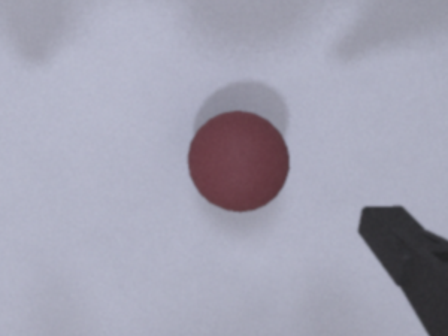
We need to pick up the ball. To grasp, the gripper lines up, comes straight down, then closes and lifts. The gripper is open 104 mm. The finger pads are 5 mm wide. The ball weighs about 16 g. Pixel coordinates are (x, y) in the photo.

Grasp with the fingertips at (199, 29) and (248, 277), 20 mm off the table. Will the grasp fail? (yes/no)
no
